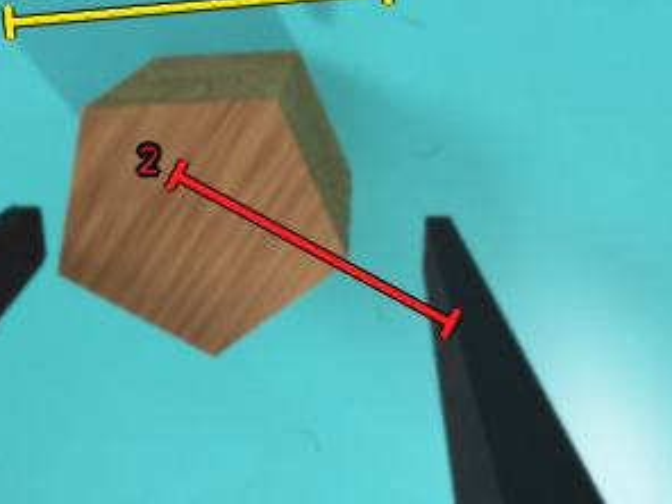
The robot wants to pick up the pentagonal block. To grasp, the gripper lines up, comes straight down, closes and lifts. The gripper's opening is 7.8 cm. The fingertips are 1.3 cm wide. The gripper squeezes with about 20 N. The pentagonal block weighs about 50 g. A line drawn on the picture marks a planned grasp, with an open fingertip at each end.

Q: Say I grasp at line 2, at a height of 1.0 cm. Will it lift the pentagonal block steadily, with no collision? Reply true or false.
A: false
